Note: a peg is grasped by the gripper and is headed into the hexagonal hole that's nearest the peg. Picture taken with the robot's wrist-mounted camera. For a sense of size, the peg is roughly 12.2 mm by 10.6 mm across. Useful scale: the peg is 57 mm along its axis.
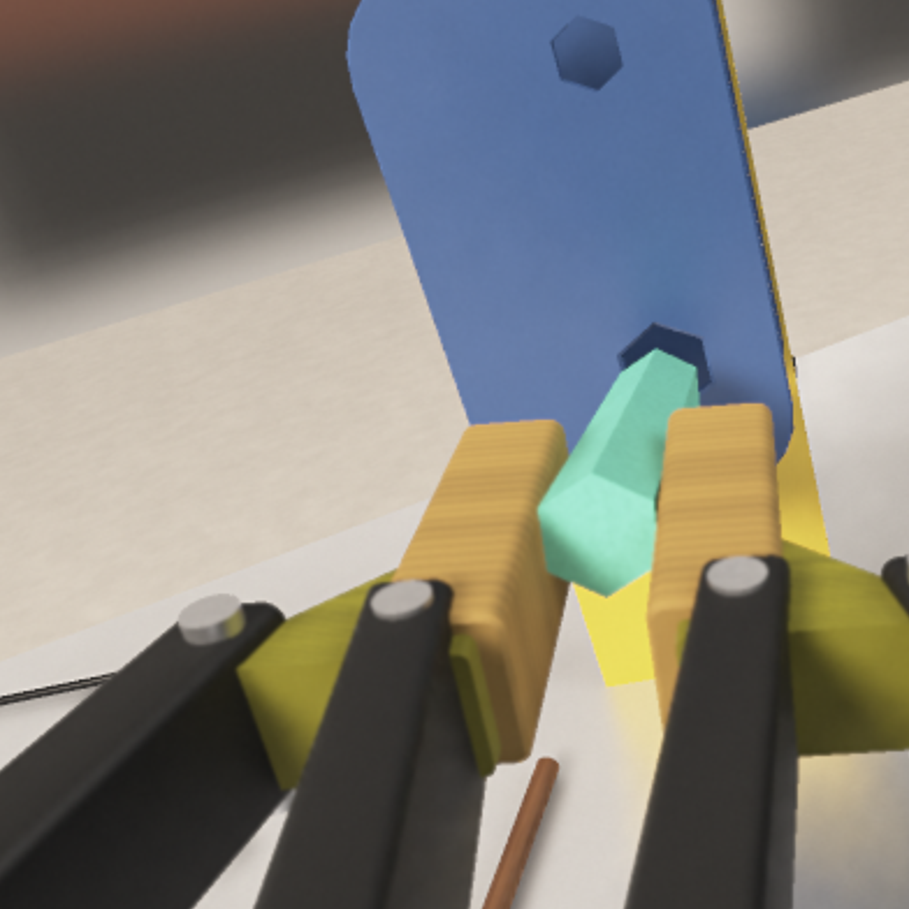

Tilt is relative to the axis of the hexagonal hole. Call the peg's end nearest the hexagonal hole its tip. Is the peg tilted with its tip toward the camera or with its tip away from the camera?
It's tilted 9° with its tip away from the camera.
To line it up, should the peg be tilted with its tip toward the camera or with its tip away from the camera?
Tilt it 9° with its tip toward the camera.
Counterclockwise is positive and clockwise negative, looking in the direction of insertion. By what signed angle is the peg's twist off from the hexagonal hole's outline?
-7°
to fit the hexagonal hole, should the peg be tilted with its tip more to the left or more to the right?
left
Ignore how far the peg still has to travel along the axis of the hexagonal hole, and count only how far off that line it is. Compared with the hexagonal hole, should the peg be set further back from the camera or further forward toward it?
Further back
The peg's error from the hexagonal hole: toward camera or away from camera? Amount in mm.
Toward camera, 1.4 mm.
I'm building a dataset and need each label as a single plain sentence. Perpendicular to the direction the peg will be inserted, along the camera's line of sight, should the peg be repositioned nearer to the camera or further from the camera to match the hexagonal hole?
It should be repositioned further from the camera.
